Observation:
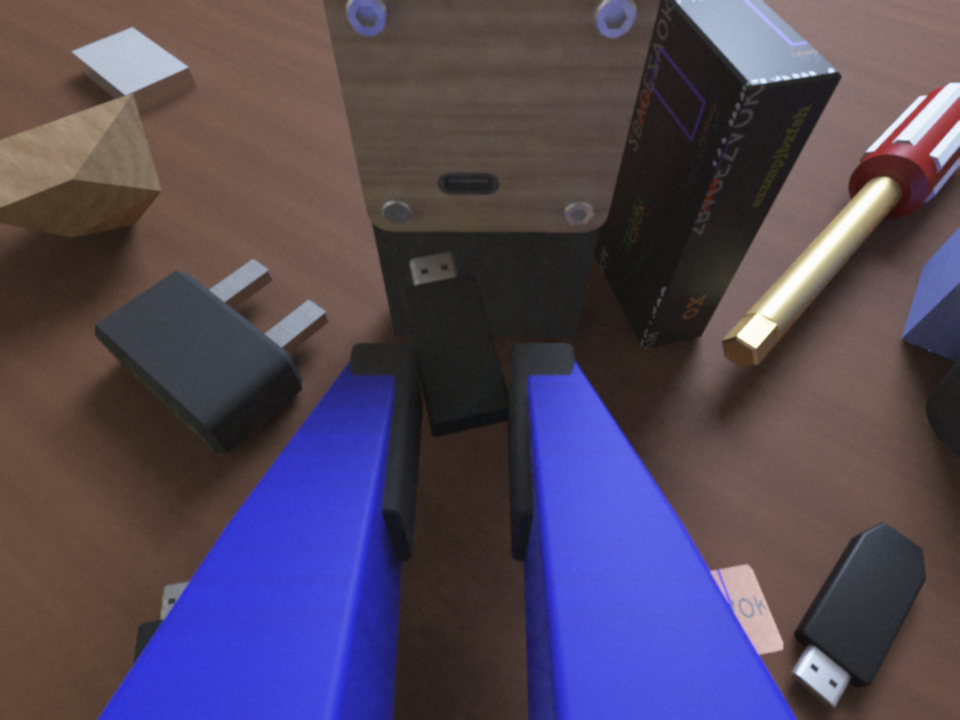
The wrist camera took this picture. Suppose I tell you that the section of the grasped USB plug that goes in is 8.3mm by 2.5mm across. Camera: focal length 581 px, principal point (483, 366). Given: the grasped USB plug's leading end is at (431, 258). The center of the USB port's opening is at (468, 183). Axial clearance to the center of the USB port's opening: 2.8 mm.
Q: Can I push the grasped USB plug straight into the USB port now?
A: Not yet. Swing the grasped USB plug's back end 15 deg to the left and 9 deg nearer to the camera, pivoting on its tip. Move the grasped USB plug 6 mm to the right and 15 mm nearer to the camera. Then guide it straight in.

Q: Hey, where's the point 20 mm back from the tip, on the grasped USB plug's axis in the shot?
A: (454, 354)

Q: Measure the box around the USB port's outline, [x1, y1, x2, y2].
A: [441, 176, 495, 191]

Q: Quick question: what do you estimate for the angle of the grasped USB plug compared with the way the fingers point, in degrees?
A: 20 deg

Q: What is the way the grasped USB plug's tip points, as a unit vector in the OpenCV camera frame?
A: [-0.24, -0.90, 0.38]

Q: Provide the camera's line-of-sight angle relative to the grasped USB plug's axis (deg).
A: 56 deg

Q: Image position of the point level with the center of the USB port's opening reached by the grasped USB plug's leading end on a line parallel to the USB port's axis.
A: (432, 246)

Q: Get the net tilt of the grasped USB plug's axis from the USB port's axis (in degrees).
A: 17 deg
